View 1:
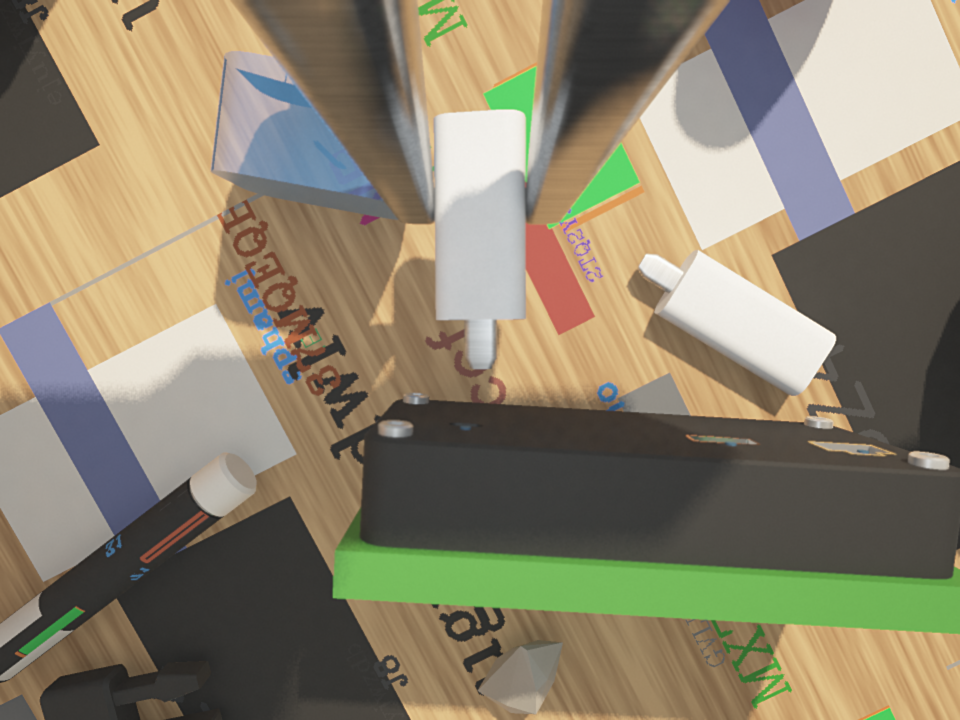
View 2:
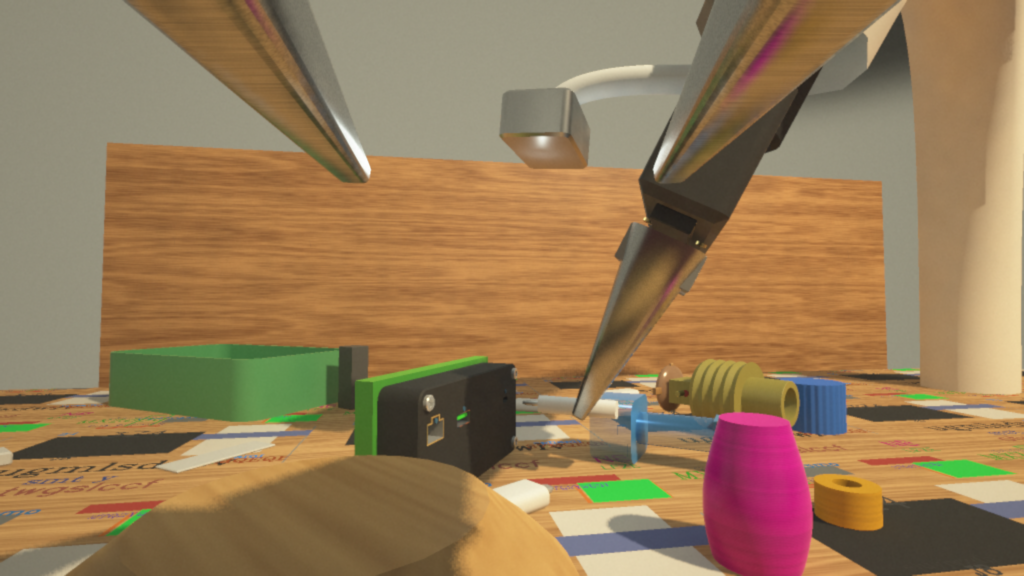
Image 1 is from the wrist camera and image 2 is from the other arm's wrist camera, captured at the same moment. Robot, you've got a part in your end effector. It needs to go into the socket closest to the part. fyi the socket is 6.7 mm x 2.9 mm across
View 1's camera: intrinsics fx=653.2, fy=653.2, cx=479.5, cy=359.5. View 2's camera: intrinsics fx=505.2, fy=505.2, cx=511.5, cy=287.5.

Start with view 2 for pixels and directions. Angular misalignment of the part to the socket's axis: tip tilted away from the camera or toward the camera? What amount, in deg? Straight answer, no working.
toward, 4 deg
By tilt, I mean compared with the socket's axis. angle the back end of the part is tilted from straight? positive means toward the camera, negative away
-4°
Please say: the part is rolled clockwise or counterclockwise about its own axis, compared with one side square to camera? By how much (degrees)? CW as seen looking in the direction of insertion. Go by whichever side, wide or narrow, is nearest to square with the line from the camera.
Unclear from this view: somewhere between 19 deg clockwise and 19 deg counterclockwise. I'd look again from closer, or from another side.
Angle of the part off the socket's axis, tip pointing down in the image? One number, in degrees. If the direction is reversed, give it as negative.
-1
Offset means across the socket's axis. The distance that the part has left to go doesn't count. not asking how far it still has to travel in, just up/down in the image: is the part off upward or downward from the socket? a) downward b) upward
a
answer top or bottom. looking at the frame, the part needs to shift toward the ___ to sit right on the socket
top
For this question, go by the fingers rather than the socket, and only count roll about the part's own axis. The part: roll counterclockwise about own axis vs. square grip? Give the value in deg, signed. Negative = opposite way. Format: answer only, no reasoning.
-10
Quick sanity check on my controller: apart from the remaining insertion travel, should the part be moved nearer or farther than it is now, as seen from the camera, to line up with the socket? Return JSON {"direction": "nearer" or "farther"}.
{"direction": "farther"}
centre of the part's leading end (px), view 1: [481, 368]
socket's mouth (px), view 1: [466, 424]
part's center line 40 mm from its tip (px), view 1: [479, 161]
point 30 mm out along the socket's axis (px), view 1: [475, 271]
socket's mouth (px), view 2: [505, 399]
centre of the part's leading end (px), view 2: [523, 402]
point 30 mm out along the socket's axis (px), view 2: [559, 403]
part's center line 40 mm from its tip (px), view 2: [600, 408]
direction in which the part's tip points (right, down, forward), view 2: [-0.96, -0.01, 0.29]
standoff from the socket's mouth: 0.0112 m
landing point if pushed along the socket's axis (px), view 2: [503, 400]
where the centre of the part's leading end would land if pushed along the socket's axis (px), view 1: [477, 425]
